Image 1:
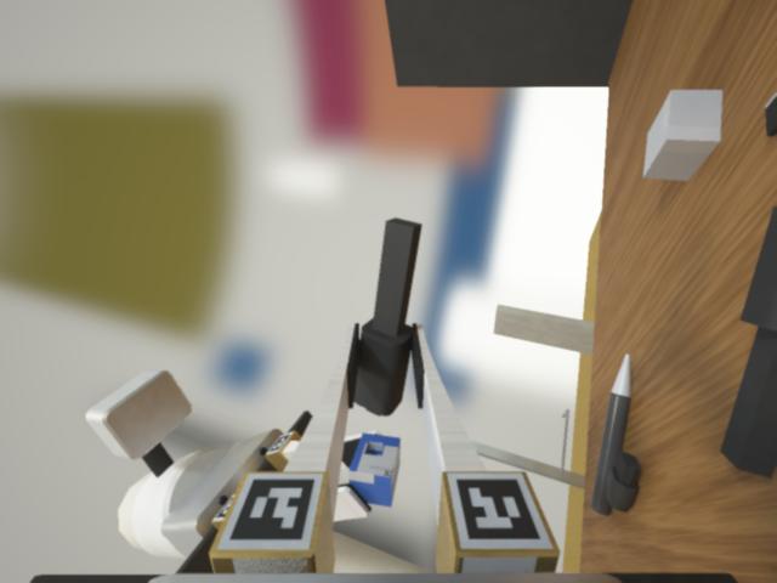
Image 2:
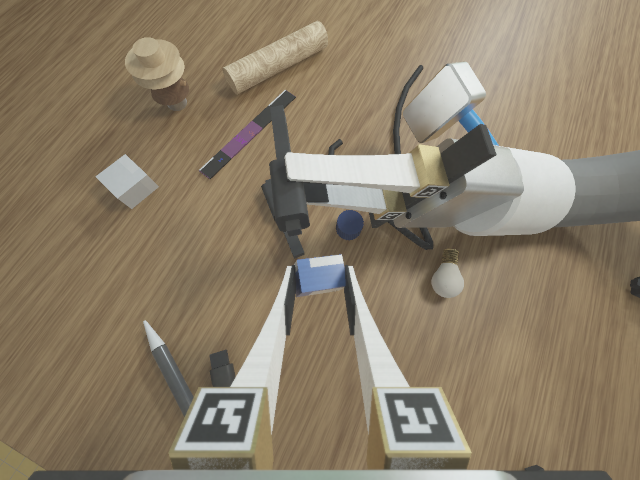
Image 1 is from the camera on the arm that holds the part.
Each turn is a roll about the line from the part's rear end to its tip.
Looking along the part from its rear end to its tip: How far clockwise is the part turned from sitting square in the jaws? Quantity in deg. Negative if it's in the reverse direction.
27.4

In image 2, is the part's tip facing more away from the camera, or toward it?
toward
